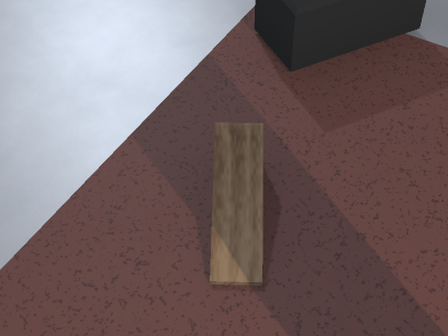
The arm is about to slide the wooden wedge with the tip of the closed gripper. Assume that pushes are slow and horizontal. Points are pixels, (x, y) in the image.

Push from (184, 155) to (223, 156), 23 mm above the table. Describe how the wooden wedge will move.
It slides, and turns clockwise by about 20° (seen from above).
